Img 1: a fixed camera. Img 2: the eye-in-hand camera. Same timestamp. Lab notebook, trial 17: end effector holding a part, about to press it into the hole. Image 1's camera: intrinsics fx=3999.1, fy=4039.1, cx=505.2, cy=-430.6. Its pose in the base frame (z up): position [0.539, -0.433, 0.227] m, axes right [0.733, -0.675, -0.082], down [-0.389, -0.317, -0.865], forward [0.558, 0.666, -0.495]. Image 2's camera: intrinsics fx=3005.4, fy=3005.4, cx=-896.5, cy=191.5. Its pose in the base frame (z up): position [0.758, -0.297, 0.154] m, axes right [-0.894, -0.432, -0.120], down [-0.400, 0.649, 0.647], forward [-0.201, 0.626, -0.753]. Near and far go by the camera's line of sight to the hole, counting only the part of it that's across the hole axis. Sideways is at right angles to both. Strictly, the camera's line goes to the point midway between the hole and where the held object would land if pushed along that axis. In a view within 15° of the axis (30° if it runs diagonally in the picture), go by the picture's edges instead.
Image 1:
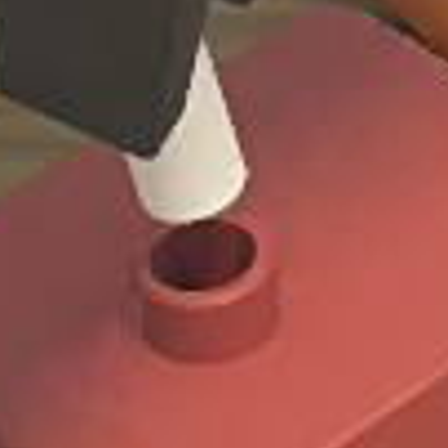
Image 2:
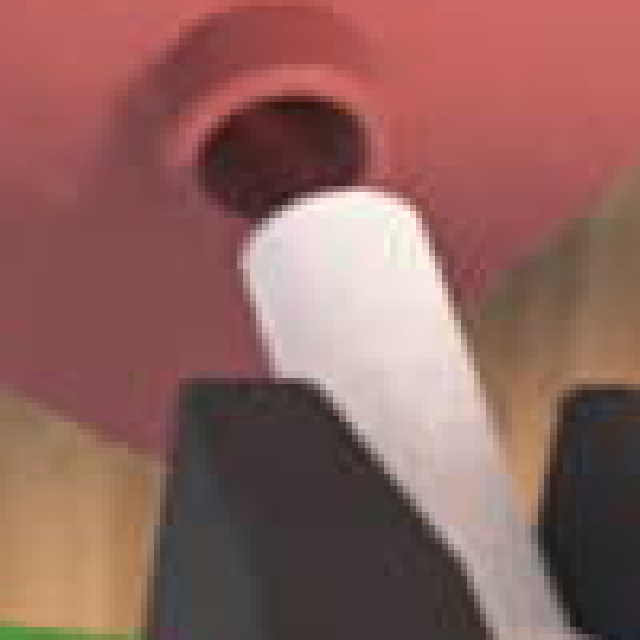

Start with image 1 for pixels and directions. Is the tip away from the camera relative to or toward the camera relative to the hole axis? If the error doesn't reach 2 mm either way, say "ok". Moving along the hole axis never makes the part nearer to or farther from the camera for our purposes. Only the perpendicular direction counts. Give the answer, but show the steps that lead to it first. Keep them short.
Image 1: tip at [193, 184], hole at [202, 255]
Image 2: tip at [332, 250], hole at [283, 158]
Let g be the gap along the axis, d the offset away from image 1's camera, and s the offset to the right in image 1
s ≈ 0.1 mm
In image 1 it looks 5.3 mm out along the axis: 0.78 g + 0.63 d = 5.3
In image 2 it looks 1.0 mm across the axis (right is positive): -0.99 d - 0.1 s = 1.0
Solving: g = 7.6 mm, d = -1.0 mm
So: ok
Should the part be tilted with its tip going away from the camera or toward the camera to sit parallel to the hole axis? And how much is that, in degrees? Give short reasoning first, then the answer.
Tip at [193, 184]
10 mm back along its center line: [159, 83]
If it were straight, that would be at [177, 77]
The difference has a component of 1.7 px toward the camera
At about 8.04 px/mm, that's 1.7 / 8.04 = 0.2 mm
Its back end leans asin(0.2 / 10) = 1° that way, so its tip points away from the camera
So: 1 degree toward
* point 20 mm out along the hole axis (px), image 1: [170, 44]
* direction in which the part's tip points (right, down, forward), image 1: [0.21, 0.83, 0.52]
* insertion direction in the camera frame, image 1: [0.08, 0.86, 0.50]
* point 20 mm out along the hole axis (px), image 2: [359, 437]
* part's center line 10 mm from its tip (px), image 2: [385, 409]
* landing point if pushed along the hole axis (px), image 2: [303, 150]
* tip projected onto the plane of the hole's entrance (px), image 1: [205, 263]
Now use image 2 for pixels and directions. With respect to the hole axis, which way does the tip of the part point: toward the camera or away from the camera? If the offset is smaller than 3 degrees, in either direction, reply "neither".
toward
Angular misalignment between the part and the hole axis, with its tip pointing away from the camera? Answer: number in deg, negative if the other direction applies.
-8
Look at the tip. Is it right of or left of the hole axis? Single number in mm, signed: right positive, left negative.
1.0
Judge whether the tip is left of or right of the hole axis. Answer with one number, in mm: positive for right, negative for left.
1.0
